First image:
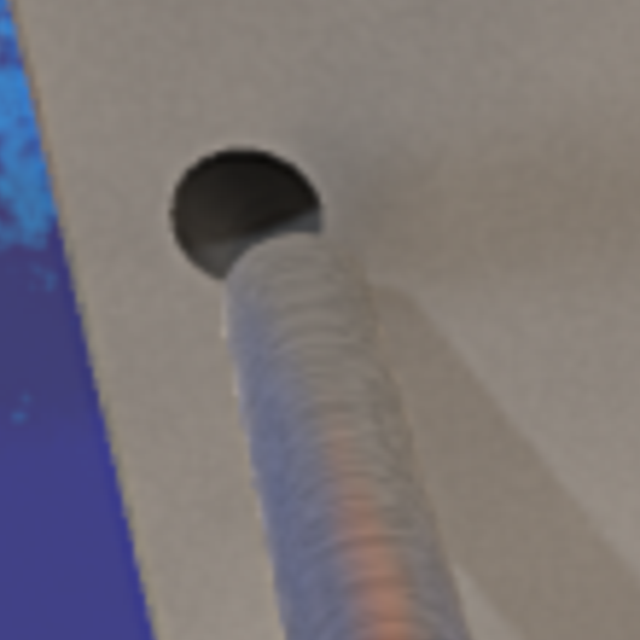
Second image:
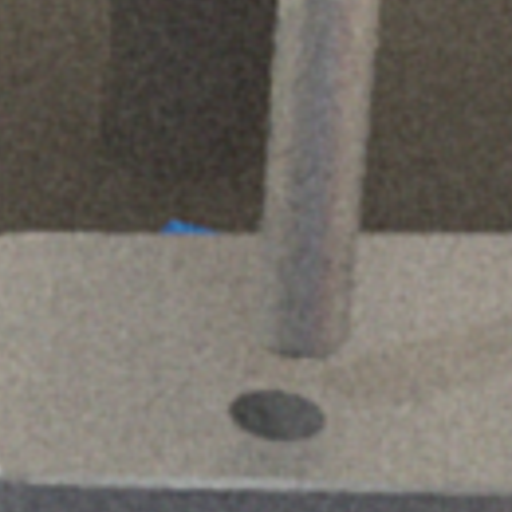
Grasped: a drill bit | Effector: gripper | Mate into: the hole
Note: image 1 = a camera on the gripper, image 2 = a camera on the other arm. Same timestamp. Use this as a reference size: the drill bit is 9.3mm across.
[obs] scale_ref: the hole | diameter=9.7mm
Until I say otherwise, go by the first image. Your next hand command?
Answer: Swing the drill bit's rear end 11° left and 3° farther from the camera, pivoting on its leading end. Shift the drill bit 3.9 mm left and 1.1 mm closer to the camera. Then guide it straight in.
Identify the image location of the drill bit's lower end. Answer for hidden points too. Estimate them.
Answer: [295, 295]
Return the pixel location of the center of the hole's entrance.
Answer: [247, 218]
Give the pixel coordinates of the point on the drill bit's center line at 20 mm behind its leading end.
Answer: [334, 460]
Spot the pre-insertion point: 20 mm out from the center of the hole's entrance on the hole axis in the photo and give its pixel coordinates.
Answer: [211, 376]
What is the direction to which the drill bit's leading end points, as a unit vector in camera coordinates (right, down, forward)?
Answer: [-0.18, -0.56, 0.81]
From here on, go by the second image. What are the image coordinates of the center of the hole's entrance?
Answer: [276, 414]
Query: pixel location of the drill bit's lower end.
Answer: [300, 346]
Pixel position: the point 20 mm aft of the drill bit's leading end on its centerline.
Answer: [315, 159]
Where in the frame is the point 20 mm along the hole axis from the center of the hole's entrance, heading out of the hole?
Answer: [294, 245]
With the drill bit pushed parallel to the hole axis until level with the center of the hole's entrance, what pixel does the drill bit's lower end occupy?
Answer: [294, 398]
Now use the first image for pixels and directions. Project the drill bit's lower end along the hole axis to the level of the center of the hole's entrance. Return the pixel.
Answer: [304, 247]
